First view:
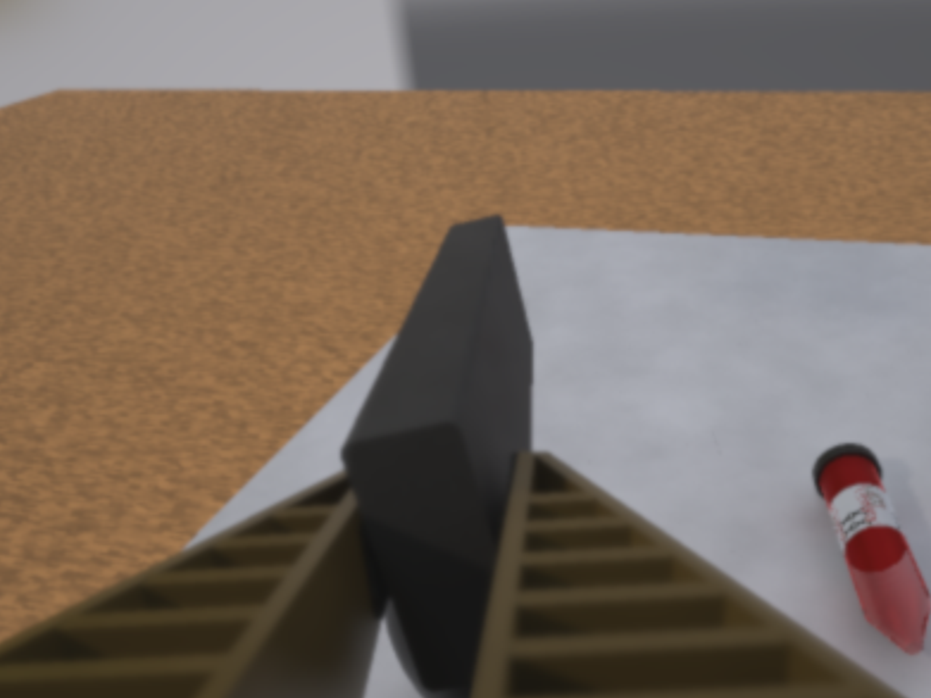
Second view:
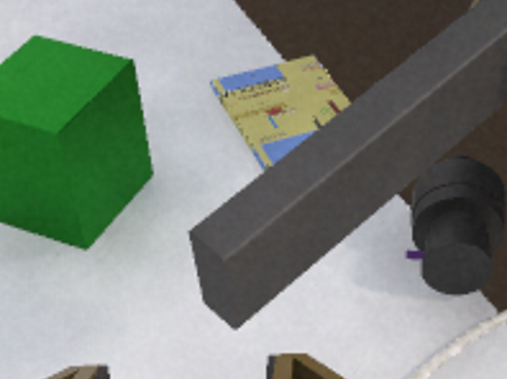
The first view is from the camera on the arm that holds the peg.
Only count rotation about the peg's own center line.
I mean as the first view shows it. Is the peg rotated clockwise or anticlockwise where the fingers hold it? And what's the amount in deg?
anticlockwise, 9°
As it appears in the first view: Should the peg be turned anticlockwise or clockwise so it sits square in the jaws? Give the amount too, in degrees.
clockwise, 9°
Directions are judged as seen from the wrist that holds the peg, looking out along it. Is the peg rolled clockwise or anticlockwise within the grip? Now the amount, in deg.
anticlockwise, 9°
